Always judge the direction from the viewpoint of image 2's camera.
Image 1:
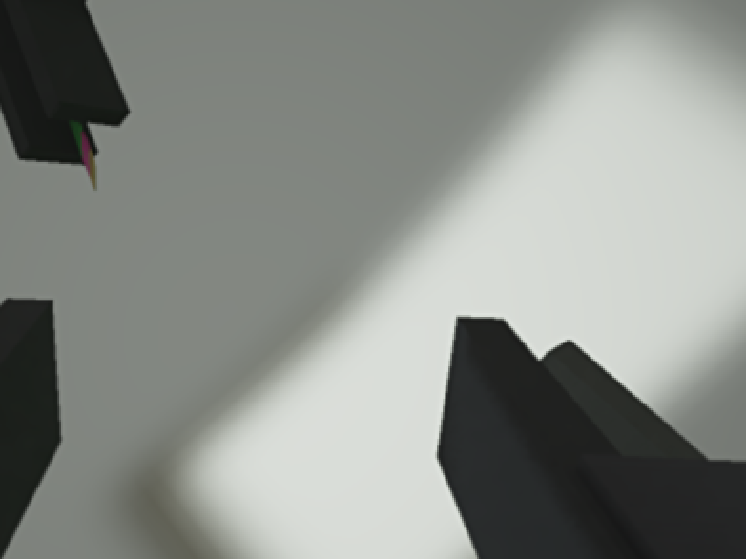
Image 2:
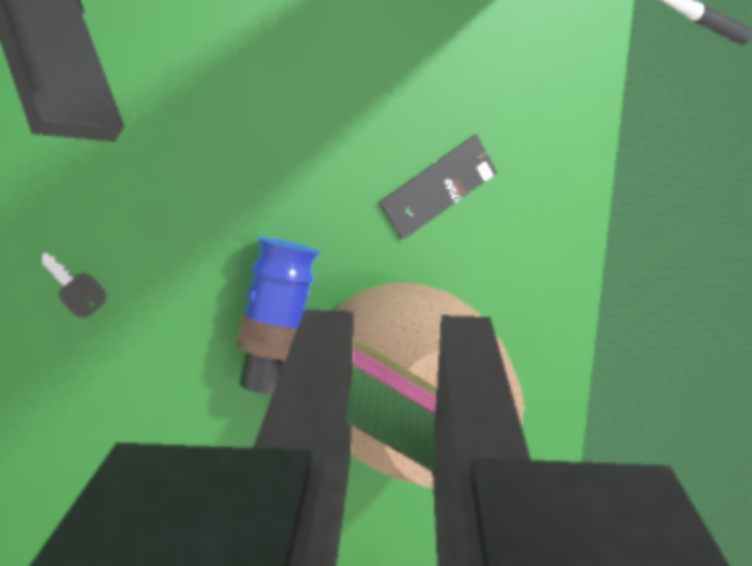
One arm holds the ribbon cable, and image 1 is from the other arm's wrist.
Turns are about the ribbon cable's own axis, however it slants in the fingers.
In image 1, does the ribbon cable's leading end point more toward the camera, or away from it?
Toward
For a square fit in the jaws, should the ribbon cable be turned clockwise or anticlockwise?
Anticlockwise
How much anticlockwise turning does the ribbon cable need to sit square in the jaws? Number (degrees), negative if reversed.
31
